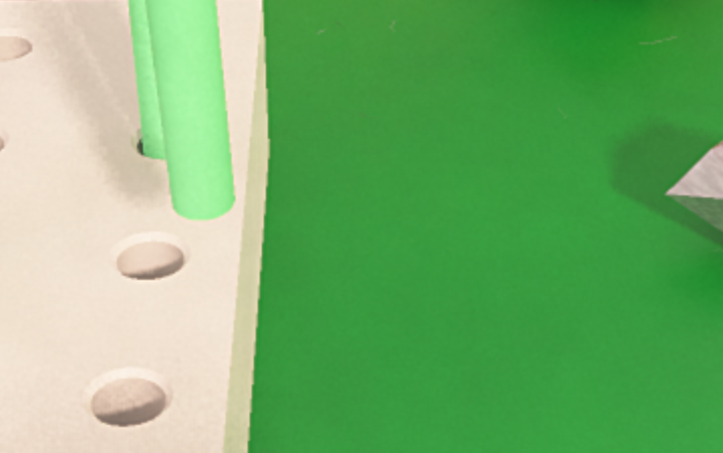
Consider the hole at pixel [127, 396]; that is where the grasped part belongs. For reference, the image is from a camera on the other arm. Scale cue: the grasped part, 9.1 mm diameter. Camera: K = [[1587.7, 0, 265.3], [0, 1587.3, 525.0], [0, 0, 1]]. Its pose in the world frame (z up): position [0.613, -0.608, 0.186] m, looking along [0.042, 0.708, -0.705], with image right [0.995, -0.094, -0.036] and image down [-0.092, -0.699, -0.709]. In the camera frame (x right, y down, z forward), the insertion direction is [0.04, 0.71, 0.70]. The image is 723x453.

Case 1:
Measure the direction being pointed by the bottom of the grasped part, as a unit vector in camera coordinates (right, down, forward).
[0.06, 0.67, 0.74]

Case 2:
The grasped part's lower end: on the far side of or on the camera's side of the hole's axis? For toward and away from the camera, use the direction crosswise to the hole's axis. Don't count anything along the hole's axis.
Far side

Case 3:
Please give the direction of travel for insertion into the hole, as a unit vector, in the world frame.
[0.00, 0.00, -1.00]

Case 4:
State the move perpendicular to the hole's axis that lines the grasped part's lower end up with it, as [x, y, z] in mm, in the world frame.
[-13.6, -14.5, 0.0]

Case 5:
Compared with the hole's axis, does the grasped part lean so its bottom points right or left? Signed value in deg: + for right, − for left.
2

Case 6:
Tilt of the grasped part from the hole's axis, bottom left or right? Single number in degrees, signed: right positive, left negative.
2

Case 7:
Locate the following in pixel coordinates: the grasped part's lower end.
(203, 201)

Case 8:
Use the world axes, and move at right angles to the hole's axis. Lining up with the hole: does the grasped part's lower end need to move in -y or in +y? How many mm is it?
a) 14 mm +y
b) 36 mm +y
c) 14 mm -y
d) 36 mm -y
c

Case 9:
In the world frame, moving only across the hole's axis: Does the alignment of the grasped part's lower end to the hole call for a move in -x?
Yes

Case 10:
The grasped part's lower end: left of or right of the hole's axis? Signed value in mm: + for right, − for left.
14

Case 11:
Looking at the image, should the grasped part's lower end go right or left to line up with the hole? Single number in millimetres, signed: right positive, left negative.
-14

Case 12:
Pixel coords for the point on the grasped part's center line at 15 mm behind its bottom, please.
(193, 110)

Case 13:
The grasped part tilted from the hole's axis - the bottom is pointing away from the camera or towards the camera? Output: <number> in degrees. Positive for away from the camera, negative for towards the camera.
3

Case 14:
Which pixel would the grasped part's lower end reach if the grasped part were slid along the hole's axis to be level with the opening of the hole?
(213, 327)

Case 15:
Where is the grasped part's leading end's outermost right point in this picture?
(235, 197)

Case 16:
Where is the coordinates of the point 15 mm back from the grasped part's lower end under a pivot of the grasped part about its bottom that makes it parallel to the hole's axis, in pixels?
(196, 107)
